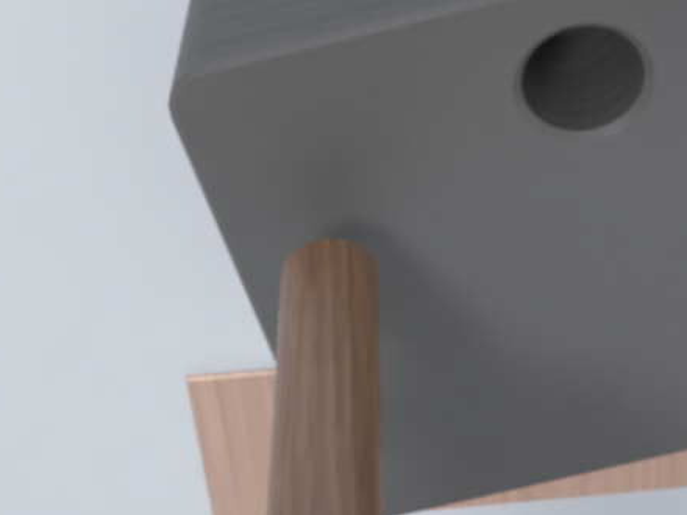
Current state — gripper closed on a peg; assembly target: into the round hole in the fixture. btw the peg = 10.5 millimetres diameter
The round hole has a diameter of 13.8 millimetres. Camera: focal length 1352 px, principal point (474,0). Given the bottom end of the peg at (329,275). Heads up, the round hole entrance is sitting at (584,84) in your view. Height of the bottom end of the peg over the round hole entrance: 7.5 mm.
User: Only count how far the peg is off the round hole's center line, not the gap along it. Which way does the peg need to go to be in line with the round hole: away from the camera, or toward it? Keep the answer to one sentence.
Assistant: It needs to go toward the camera.
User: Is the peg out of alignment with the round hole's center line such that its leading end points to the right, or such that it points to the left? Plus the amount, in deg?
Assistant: 0°
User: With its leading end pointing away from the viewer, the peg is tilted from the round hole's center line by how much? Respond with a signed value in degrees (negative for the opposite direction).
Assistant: -1
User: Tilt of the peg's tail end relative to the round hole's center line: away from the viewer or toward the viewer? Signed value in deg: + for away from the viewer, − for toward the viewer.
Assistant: 1
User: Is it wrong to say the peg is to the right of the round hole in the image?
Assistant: Yes
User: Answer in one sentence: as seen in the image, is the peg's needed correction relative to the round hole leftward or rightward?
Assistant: Its needed correction is rightward.
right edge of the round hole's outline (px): (646,77)
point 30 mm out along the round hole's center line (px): (634,264)
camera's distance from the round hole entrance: 14.9 cm
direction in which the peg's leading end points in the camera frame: [-0.08, -0.51, 0.86]
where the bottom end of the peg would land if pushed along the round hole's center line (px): (330,231)
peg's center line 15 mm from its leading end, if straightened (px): (327,374)
